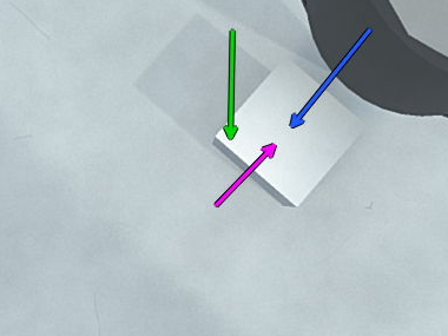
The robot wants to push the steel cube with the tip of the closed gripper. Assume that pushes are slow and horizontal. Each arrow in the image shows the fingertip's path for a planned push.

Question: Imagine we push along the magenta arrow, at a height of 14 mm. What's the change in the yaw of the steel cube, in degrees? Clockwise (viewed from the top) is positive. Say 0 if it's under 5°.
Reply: 0
